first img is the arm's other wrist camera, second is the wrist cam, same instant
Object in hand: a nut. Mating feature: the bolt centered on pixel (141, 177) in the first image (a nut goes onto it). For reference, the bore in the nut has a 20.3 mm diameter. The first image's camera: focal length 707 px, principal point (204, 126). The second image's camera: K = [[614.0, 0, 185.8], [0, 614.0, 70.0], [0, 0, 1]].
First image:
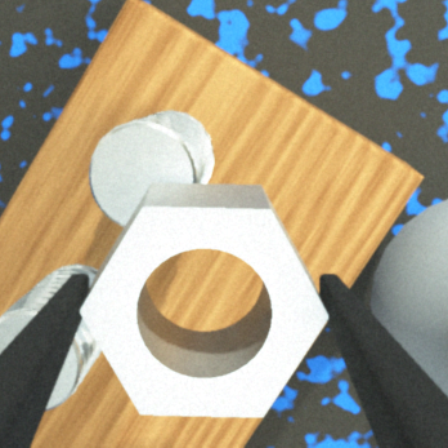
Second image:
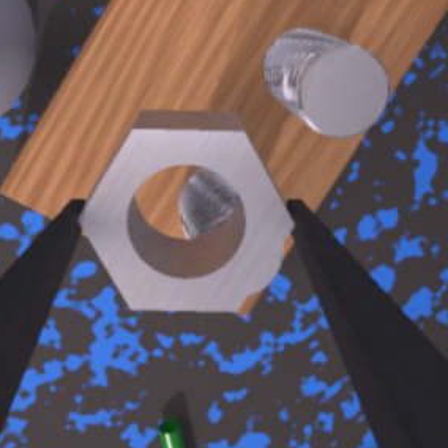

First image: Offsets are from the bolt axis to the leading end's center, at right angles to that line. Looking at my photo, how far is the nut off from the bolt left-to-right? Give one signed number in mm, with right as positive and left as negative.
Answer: +11.3 mm

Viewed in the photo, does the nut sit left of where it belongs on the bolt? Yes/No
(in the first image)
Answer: No

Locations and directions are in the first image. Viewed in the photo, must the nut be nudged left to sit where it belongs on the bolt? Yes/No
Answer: Yes

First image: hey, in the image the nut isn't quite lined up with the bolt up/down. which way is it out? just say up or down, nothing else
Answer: down

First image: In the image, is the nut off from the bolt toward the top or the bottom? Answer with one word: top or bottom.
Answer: bottom

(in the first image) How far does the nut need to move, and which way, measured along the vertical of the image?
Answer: 16.3 mm toward the top

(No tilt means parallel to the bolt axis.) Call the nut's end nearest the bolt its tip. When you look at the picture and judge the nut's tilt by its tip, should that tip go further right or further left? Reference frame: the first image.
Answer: The tip should go further right.

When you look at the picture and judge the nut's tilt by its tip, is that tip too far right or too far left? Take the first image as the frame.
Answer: The tip is too far left.

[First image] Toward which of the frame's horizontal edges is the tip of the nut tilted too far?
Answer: Toward the top edge

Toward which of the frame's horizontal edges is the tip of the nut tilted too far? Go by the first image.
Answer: Toward the top edge

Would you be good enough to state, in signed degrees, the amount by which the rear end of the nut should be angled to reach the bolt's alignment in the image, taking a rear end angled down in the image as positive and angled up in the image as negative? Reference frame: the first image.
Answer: -3°
